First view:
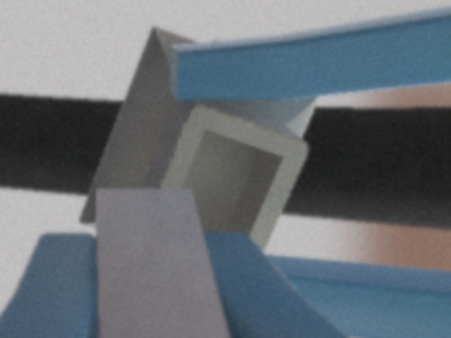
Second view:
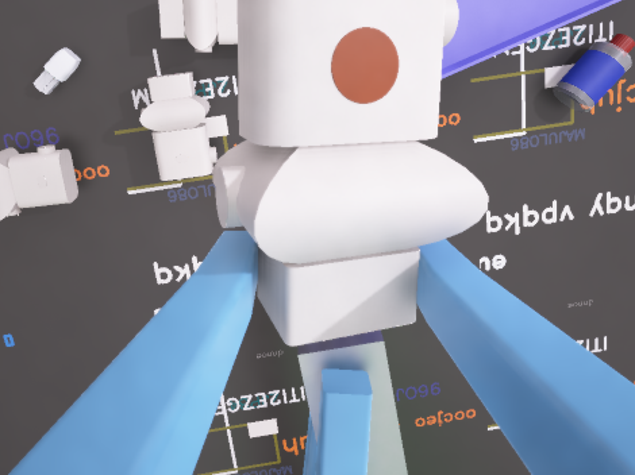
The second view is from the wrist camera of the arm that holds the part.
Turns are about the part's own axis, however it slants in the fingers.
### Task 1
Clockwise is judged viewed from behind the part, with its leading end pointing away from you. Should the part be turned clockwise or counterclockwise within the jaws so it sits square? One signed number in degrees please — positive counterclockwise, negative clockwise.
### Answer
-20
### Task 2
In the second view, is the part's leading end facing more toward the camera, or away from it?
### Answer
away
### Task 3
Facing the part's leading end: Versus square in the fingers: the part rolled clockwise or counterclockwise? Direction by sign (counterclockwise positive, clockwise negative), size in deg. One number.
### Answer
-20
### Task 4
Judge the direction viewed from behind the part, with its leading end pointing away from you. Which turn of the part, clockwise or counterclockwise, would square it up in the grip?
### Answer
clockwise
